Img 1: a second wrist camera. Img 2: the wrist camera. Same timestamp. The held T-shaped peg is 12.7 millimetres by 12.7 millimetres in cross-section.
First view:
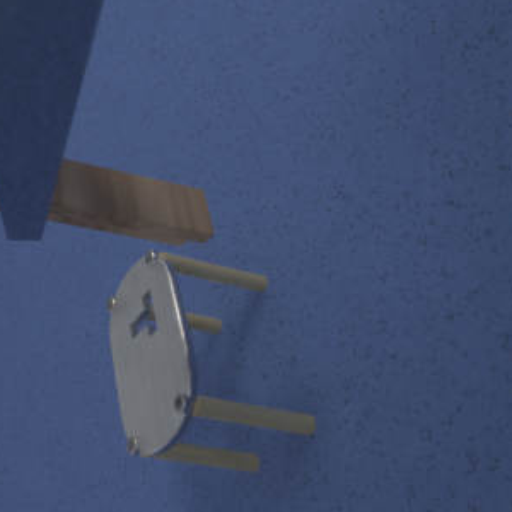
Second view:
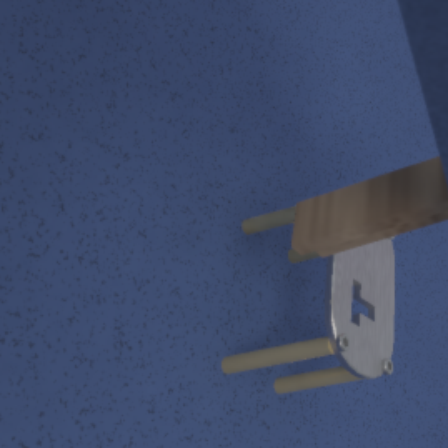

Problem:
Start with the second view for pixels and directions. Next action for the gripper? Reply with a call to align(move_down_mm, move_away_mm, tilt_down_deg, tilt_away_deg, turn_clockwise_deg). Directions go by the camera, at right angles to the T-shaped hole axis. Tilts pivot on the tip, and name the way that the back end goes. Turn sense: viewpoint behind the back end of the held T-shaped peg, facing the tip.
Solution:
align(21.2, 36.9, 3, -2, -6)
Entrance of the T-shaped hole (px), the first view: (142, 320)
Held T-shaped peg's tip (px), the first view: (195, 226)
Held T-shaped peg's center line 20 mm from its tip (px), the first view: (123, 211)
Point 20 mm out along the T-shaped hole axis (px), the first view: (78, 307)
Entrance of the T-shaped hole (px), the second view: (363, 307)
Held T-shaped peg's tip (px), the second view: (307, 238)
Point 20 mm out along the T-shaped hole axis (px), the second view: (424, 294)
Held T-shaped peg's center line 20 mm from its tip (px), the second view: (379, 215)
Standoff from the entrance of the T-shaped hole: 9 mm
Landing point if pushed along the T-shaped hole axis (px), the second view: (276, 245)
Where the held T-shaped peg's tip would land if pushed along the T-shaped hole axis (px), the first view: (227, 234)
